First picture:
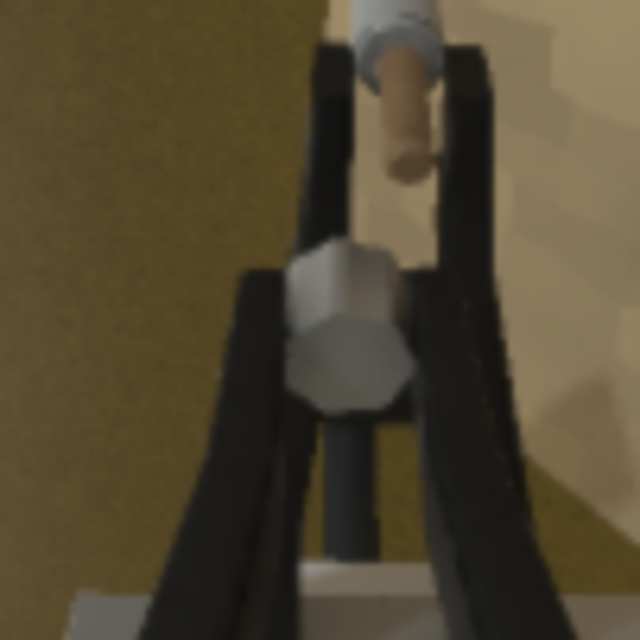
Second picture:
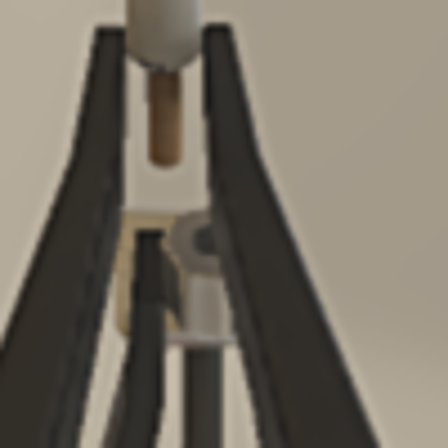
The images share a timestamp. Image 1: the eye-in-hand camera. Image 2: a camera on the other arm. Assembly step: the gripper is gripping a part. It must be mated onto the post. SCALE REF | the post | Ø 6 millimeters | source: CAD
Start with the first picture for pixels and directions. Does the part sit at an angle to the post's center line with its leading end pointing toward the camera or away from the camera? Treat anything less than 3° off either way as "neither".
neither

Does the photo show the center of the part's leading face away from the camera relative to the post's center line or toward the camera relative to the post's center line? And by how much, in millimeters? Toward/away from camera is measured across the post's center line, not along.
15.7 mm away

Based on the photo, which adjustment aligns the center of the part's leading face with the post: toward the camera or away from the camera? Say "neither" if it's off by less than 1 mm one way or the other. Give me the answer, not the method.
Toward
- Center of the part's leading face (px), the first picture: (346, 286)
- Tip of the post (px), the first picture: (410, 167)
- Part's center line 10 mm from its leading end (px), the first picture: (347, 345)
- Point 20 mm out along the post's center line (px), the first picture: (421, 283)
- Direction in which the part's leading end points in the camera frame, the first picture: [-0.01, -0.52, 0.86]
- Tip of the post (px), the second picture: (165, 160)
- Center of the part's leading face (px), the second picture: (210, 240)
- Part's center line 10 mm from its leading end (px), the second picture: (210, 285)
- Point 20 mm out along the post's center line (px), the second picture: (166, 245)
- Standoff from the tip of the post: 1.2 mm
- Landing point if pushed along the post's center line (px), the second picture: (210, 234)
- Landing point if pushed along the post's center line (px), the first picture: (346, 280)
